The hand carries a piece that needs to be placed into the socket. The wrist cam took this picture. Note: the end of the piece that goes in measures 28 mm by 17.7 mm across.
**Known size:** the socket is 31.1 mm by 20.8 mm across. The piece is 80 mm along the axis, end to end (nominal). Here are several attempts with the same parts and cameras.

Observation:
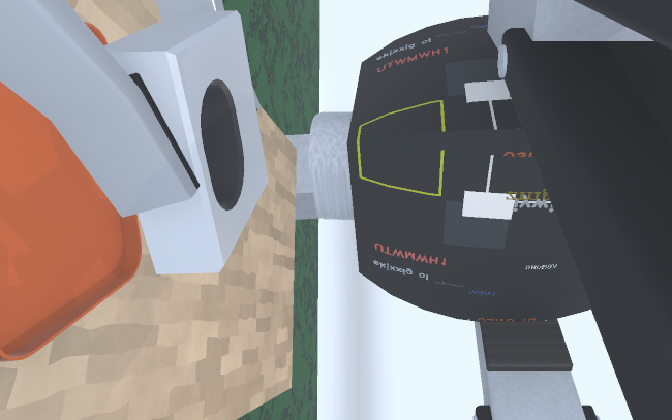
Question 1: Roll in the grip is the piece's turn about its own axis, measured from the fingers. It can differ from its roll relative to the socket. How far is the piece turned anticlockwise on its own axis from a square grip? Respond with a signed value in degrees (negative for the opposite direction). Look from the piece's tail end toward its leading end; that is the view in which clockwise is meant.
13

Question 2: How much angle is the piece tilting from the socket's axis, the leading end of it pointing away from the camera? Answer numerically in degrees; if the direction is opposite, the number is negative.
0

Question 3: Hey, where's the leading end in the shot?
(318, 166)

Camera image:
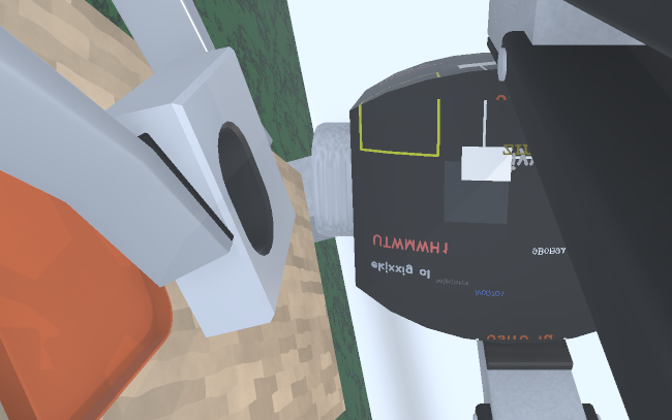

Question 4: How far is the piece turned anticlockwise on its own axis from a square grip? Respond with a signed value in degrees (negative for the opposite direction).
-11

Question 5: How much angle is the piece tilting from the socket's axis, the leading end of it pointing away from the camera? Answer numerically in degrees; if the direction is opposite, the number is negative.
1

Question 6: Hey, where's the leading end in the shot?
(320, 179)

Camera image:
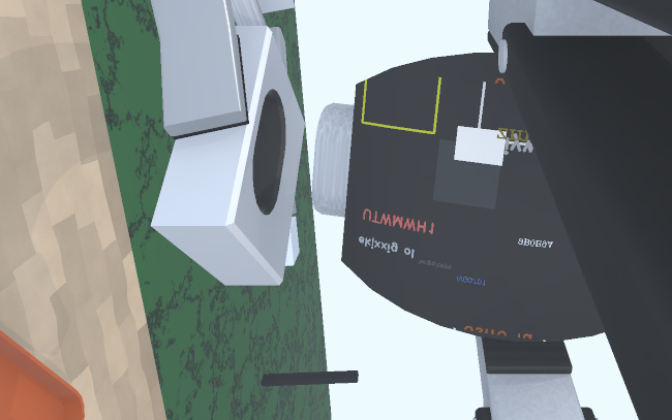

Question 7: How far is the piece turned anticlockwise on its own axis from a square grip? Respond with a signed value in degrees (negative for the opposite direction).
-17

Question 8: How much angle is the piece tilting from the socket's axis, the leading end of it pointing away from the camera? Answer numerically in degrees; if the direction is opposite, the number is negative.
4

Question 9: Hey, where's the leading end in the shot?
(323, 158)

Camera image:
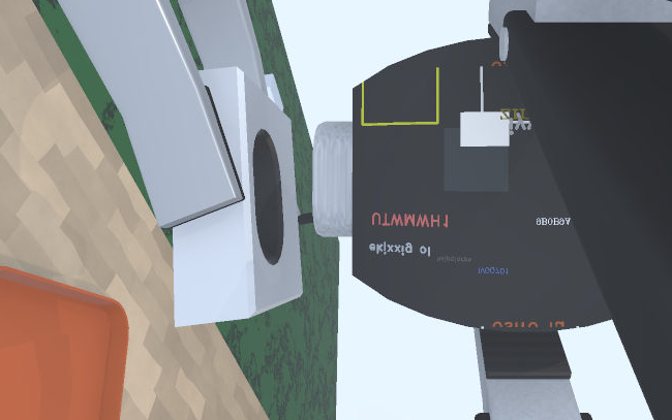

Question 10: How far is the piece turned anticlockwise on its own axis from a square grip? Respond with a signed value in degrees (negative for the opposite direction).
-27

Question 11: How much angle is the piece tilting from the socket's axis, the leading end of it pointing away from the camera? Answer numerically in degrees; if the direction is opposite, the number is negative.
1

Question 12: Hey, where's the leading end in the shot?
(320, 178)

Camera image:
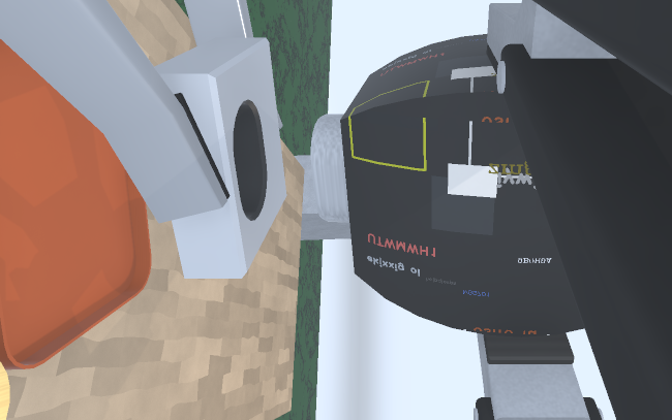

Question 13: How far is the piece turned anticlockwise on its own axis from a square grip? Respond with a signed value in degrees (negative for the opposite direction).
0

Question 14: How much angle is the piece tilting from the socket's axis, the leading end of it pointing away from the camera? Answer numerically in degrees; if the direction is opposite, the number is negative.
6

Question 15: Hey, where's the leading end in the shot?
(323, 168)

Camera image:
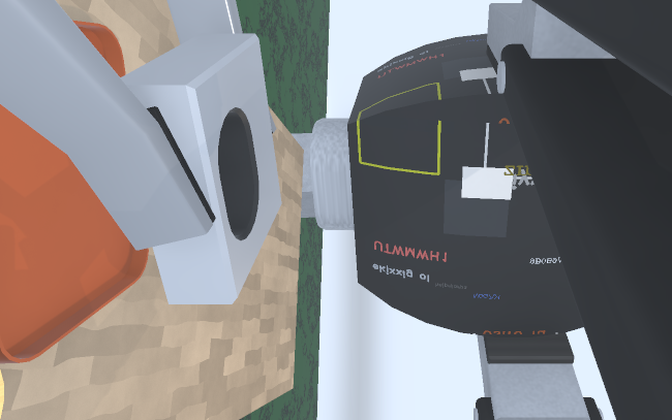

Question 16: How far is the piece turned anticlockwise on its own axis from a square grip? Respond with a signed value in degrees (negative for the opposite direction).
0

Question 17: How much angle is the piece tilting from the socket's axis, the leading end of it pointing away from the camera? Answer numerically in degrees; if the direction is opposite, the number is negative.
0

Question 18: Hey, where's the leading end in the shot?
(319, 174)

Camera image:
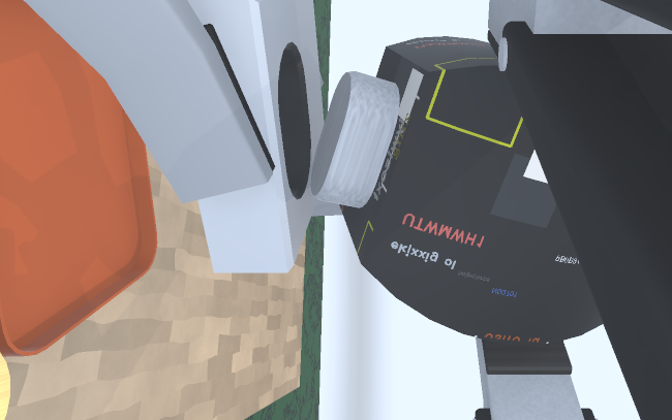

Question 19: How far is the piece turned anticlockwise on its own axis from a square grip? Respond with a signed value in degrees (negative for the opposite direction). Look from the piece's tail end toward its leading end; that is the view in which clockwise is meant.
-5

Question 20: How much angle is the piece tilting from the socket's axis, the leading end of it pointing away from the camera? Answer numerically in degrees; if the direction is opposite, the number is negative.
-23

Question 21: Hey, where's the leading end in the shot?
(329, 134)

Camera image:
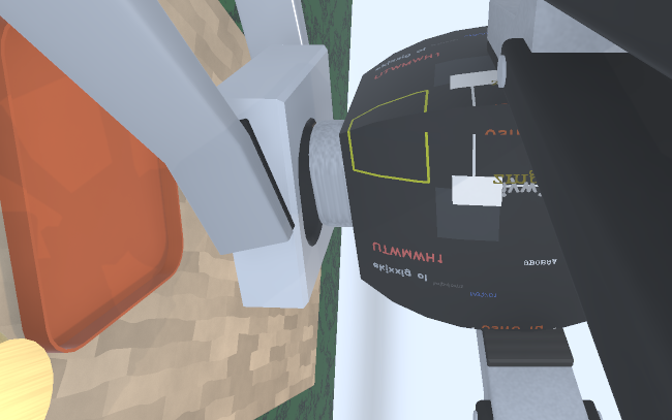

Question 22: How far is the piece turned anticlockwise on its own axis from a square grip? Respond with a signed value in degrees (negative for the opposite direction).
5

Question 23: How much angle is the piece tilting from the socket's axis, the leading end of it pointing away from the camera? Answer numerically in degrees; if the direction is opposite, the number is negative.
2

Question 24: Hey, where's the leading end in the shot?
(322, 174)
